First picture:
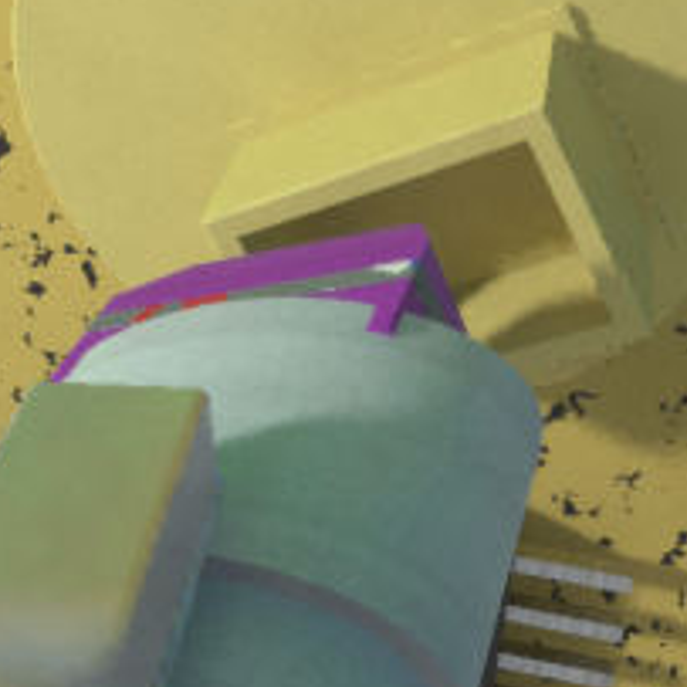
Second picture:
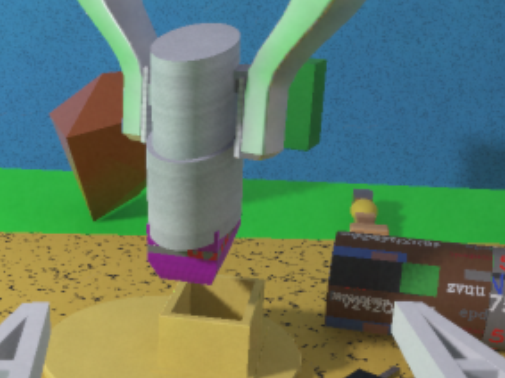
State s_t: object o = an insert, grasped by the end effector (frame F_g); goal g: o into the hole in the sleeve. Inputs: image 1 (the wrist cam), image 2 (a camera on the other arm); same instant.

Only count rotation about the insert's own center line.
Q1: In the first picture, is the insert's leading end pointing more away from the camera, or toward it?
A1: Away
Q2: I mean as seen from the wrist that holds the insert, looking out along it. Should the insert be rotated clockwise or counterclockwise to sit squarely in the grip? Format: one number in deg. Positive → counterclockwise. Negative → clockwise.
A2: -19
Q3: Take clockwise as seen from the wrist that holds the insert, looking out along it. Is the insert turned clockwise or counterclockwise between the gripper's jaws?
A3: Counterclockwise
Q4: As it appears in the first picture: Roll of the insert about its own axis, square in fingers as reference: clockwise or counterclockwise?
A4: Counterclockwise
